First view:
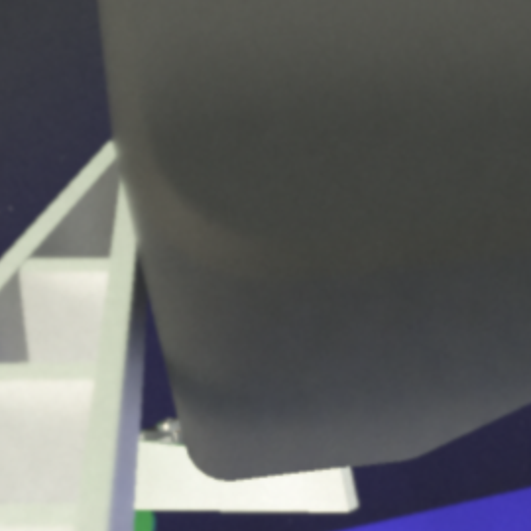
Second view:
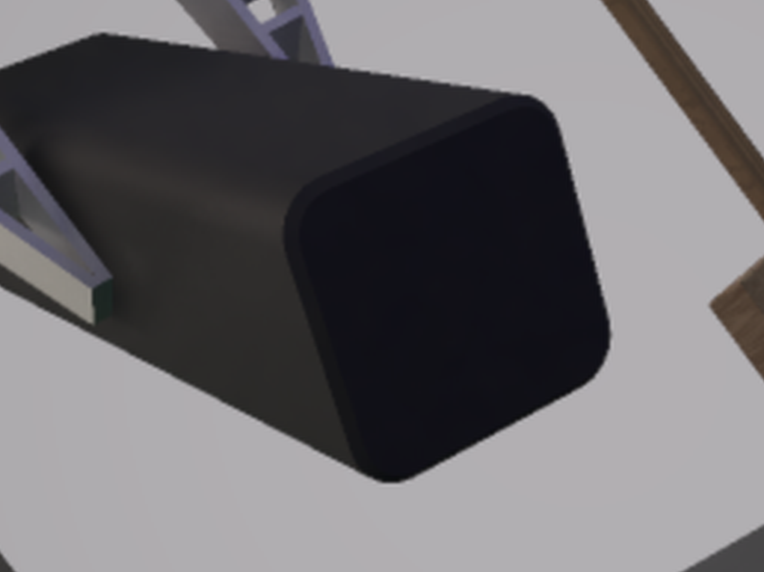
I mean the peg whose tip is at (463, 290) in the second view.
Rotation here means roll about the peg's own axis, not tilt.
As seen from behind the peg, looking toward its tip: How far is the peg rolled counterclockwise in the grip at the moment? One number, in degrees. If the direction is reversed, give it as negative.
6
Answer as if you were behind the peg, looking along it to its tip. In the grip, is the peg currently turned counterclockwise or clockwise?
counterclockwise
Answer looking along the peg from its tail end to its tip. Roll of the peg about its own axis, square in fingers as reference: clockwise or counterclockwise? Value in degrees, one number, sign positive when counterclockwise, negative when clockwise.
6
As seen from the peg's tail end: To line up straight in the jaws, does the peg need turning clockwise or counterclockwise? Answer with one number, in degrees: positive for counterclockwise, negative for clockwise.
-6
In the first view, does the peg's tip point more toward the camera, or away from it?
away
